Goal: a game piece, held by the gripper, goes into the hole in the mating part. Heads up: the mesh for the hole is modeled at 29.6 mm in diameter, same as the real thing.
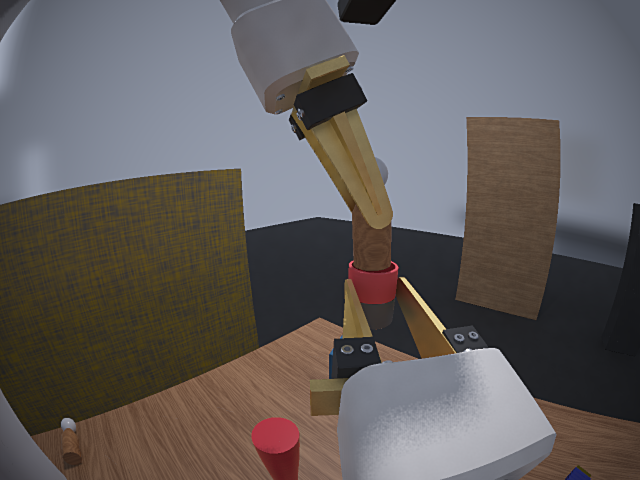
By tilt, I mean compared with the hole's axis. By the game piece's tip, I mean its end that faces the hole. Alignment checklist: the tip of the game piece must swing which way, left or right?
left
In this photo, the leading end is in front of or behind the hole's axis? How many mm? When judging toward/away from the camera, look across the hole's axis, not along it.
In front, 2 mm
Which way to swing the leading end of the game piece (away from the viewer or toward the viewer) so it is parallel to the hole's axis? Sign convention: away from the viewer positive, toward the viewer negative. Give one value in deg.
-2.4
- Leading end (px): [372, 264]
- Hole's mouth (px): [373, 265]
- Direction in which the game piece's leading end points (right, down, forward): [0.06, 0.96, 0.29]
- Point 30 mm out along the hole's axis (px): [376, 220]
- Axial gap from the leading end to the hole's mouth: 1 mm
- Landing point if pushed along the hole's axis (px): [372, 265]
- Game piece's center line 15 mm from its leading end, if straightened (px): [373, 242]
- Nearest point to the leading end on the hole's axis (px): [373, 263]
